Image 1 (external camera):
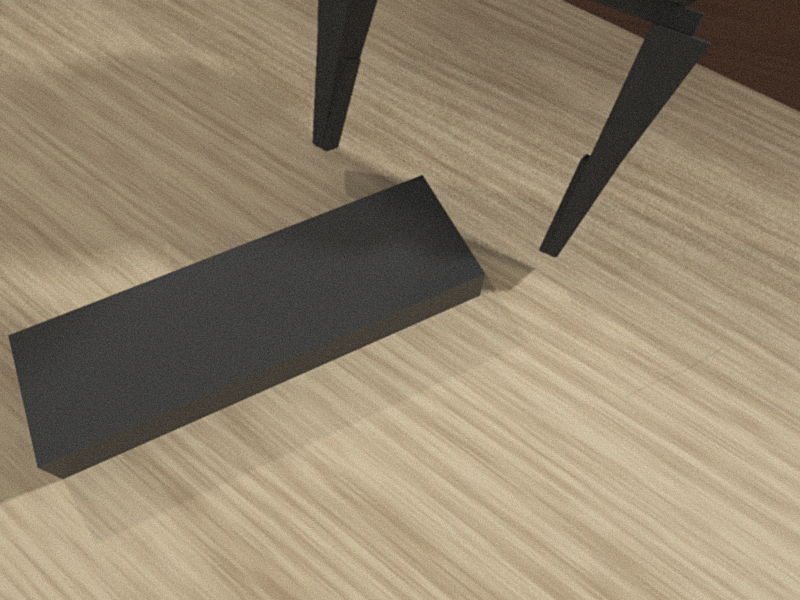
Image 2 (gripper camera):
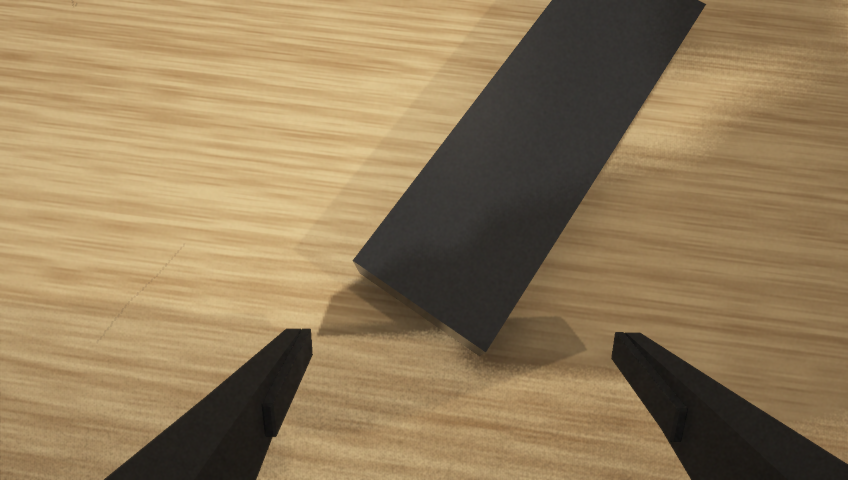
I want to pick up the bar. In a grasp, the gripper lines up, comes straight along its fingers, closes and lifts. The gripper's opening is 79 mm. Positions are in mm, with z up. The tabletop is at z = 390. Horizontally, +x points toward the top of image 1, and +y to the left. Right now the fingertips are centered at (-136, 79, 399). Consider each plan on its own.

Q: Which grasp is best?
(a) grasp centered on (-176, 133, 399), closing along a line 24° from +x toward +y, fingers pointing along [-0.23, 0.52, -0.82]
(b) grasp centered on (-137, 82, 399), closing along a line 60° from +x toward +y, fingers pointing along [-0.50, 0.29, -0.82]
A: (a)

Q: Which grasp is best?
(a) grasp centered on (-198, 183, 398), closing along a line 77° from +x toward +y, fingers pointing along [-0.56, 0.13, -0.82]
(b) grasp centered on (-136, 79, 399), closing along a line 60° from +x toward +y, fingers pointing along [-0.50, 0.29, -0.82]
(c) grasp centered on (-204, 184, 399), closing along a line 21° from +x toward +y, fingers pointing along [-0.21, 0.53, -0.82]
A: (c)

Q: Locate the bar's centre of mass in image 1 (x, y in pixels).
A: (257, 314)
